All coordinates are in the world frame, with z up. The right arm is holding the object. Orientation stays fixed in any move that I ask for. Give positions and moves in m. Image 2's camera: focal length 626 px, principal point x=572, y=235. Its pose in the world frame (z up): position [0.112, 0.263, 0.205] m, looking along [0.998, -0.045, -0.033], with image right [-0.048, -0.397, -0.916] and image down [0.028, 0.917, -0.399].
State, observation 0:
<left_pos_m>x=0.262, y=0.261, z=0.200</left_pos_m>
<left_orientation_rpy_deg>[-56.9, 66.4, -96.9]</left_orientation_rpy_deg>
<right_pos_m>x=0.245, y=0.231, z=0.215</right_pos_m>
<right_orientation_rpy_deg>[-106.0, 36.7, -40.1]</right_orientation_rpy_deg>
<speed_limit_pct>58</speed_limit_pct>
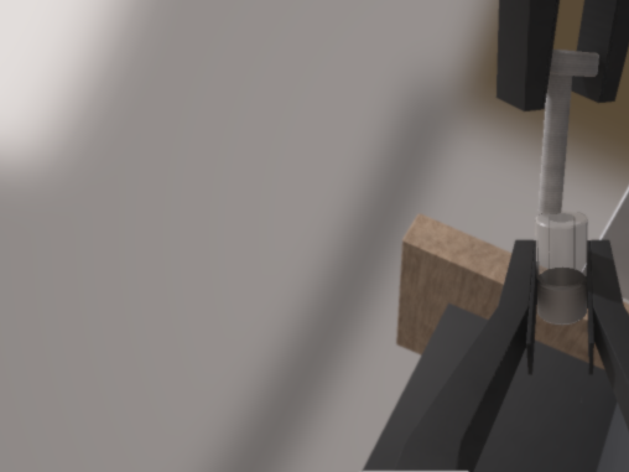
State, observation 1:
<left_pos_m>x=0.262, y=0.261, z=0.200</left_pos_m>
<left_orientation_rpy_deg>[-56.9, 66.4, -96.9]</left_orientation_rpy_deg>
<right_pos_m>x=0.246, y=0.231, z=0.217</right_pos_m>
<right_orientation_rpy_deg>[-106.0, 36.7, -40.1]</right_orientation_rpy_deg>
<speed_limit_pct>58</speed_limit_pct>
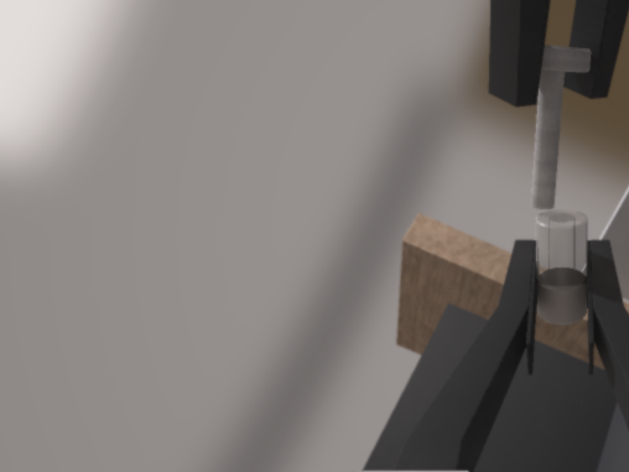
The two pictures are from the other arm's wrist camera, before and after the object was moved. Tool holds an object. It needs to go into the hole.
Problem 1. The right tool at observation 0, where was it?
x=0.245, y=0.231, z=0.215

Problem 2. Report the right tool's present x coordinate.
0.246 m
